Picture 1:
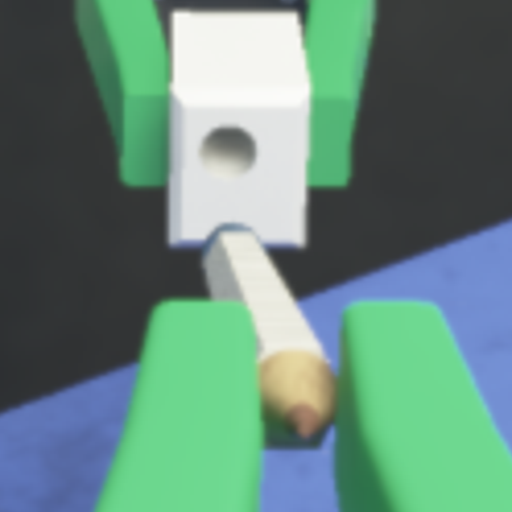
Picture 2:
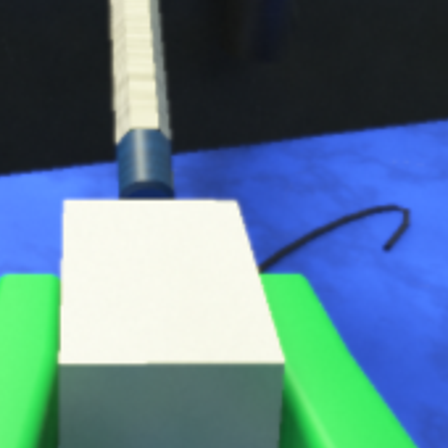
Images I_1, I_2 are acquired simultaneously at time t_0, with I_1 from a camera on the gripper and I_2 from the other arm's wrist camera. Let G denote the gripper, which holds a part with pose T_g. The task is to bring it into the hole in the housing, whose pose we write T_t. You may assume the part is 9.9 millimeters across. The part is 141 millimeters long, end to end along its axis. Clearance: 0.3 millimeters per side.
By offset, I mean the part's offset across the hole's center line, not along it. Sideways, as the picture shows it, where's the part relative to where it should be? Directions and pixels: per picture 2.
Too far left
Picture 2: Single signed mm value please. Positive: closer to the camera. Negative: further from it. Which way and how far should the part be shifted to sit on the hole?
4.6
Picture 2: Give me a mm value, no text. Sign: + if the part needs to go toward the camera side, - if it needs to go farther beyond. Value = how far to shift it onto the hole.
4.6
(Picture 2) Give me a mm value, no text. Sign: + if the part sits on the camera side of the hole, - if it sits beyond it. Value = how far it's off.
-4.6
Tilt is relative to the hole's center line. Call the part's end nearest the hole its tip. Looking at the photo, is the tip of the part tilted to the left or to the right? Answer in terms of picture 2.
To the left.
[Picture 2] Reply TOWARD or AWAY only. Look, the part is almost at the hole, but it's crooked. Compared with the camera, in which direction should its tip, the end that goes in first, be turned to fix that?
TOWARD
